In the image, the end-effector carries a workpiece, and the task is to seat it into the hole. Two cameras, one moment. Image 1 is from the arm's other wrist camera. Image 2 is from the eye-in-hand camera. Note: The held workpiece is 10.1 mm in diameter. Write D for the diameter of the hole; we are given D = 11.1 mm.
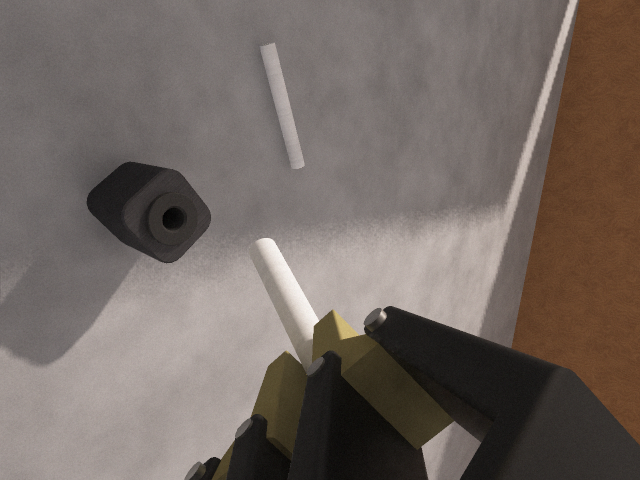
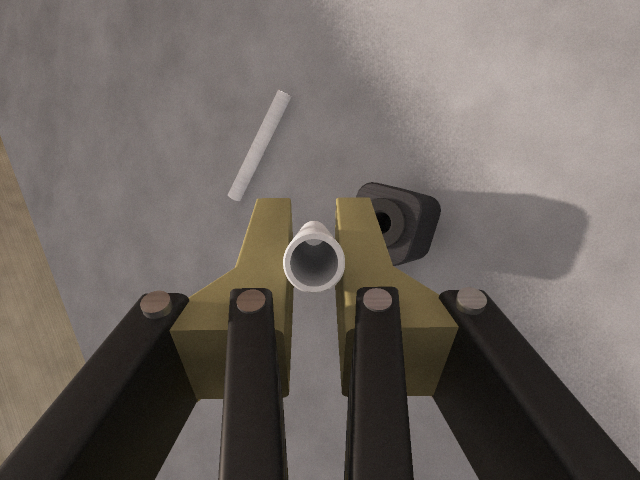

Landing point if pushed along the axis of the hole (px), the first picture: [167, 216]
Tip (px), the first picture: [262, 249]
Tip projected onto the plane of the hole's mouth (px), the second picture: [380, 230]
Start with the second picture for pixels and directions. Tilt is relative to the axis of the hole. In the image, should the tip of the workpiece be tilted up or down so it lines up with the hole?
down
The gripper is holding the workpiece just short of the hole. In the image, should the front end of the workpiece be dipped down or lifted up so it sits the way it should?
down
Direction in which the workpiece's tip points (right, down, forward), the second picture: [-0.02, -0.07, 1.00]
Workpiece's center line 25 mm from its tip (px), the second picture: [313, 239]
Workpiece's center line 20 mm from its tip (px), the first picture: [282, 287]
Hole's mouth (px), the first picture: [174, 219]
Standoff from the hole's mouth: 6.91 cm
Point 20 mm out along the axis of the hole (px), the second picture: [364, 223]
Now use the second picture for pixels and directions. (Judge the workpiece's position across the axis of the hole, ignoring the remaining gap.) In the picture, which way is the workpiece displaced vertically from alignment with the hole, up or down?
Down
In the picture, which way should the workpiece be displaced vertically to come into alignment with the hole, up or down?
Up
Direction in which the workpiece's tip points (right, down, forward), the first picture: [-0.42, -0.60, 0.68]
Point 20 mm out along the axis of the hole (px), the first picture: [197, 227]
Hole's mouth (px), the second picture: [379, 223]
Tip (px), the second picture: [313, 234]
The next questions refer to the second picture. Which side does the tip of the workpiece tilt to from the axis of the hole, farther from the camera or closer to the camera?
Farther
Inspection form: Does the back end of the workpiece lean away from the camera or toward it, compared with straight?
The back end leans 29° toward the camera.
